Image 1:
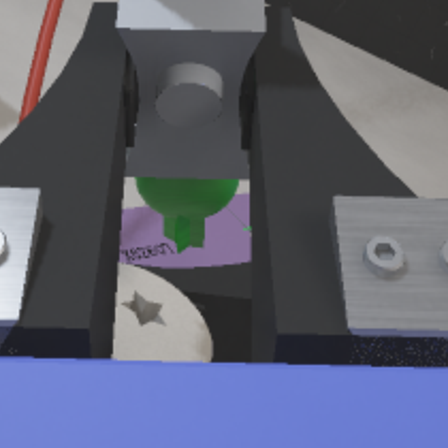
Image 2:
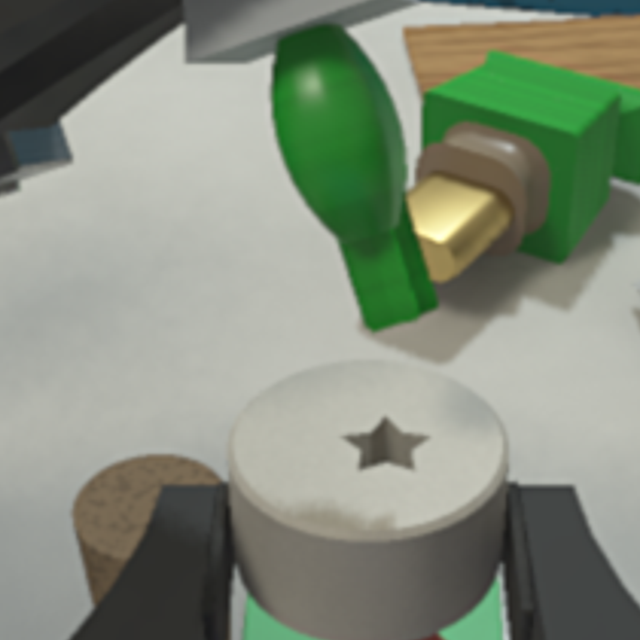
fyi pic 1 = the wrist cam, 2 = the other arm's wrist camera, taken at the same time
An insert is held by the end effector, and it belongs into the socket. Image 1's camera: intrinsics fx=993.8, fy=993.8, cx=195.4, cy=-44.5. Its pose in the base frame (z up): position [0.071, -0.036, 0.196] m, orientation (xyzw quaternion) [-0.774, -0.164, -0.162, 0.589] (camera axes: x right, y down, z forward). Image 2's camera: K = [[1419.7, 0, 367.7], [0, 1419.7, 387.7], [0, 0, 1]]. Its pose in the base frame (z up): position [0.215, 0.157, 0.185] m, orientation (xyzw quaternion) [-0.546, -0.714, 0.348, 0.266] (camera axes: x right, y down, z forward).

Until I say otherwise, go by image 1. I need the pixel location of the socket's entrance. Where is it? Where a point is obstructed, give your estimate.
[145, 309]
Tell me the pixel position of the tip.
[185, 236]
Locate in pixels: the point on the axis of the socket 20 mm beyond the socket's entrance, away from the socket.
[190, 225]
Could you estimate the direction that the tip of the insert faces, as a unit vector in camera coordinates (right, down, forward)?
[-0.02, 0.78, 0.63]
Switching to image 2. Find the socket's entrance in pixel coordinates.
[386, 445]
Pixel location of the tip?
[400, 321]
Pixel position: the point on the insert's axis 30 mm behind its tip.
[307, 26]
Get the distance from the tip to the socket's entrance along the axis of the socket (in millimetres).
17 mm
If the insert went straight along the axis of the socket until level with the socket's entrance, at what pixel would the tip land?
[398, 450]
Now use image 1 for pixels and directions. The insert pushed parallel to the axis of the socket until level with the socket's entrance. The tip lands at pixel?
[148, 306]
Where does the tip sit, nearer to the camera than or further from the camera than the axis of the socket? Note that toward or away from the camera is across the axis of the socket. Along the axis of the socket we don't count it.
Further
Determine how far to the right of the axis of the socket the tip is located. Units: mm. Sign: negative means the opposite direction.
0
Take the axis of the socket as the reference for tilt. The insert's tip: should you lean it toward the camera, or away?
toward
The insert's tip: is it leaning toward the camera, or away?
away
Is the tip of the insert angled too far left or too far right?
Too far right
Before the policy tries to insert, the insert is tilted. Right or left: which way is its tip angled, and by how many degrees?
Right, 16 degrees
